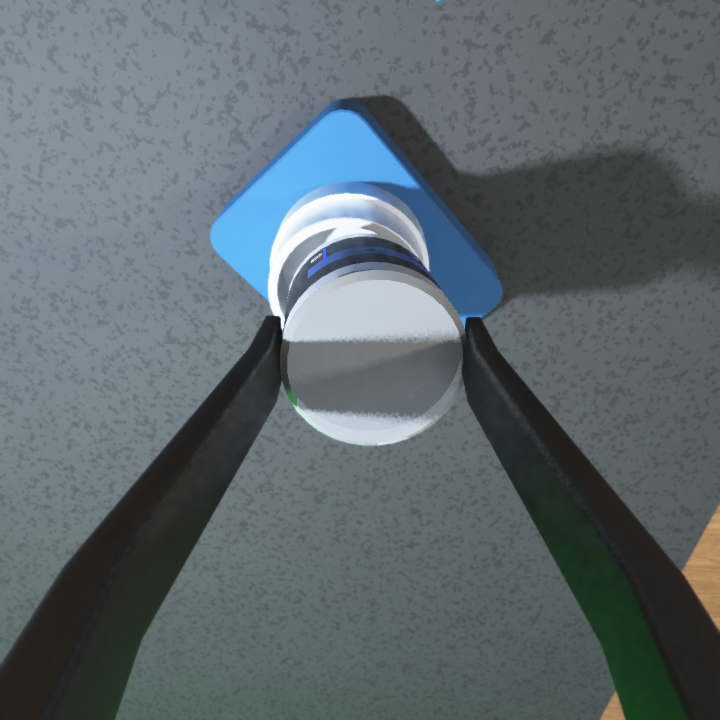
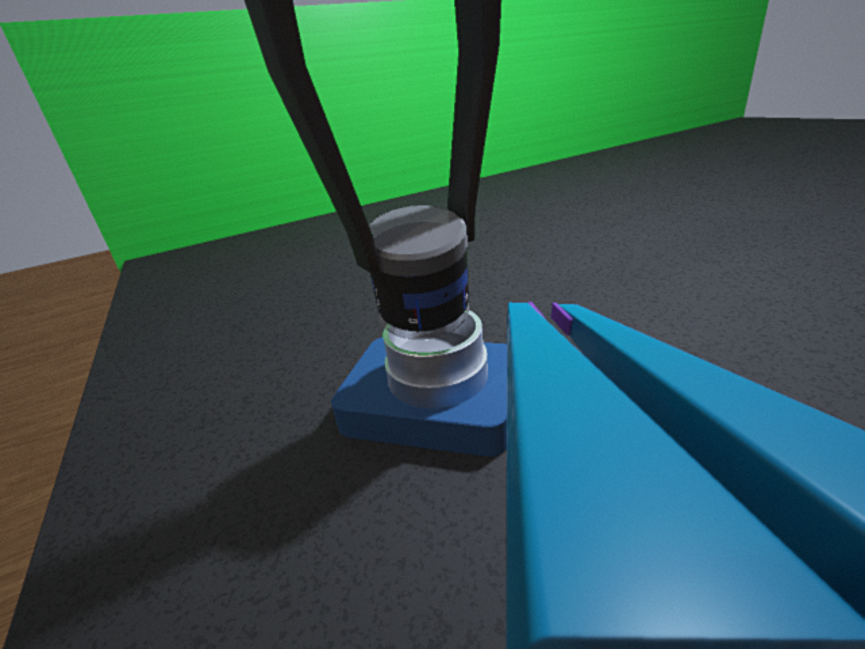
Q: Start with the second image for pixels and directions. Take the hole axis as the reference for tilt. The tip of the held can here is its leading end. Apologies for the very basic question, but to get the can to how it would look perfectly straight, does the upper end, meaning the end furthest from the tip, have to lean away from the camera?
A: Yes
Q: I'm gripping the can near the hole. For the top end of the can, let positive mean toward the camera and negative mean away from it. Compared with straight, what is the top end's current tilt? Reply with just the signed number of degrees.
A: 12
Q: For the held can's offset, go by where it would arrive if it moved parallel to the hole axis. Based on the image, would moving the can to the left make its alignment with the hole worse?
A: Yes
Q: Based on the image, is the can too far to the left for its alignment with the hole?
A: Yes
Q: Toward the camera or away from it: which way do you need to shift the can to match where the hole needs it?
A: Away
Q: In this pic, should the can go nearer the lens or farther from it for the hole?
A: Farther
